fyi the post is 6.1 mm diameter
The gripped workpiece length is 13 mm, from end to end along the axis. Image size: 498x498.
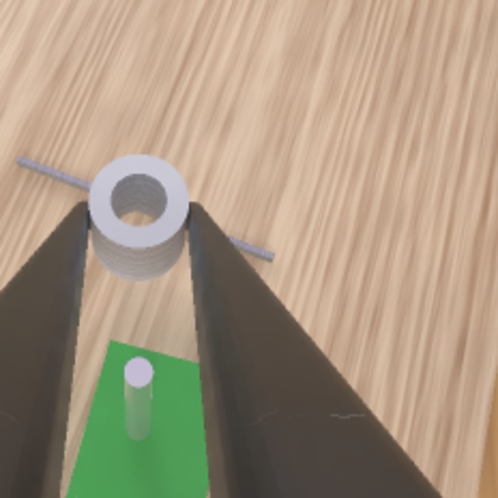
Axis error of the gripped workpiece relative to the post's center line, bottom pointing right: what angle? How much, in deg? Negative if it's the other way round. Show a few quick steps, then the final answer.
Bottom at (138, 236)
10 mm back along its center line: (138, 208)
If it were straight, that would be at (138, 209)
The difference has a component of 0.2 px right
At about 6.98 px/mm, that's 0.2 / 6.98 = 0.0 mm
Its rear end leans asin(0.0 / 10) = 0° that way
Answer: 0
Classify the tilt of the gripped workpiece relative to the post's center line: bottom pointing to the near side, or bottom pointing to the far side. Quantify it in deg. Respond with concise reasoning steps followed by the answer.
Bottom at (138, 236)
10 mm back along its center line: (138, 208)
If it were straight, that would be at (138, 209)
The difference has a component of 0.2 px to the far side
At about 6.56 px/mm, that's 0.2 / 6.56 = 0.0 mm
Its rear end leans asin(0.0 / 10) = 0° that way
Answer: 0°
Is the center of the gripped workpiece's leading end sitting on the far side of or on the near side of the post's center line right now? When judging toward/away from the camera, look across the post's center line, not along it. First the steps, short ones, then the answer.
Bottom at (138, 236), post at (138, 372)
Gap along the axis ≈ 75.3 mm
Pushed straight on, it lands at (137, 375)
Its miss has a component of 3.7 px to the near side
Scale that way ≈ 4.92 px/mm
Offset = 3.7 / 4.92 = 0.8 mm
Answer: Near side
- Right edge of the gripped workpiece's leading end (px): (185, 236)
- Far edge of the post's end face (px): (138, 357)
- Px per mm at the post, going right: 4.7
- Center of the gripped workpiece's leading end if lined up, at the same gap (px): (139, 231)
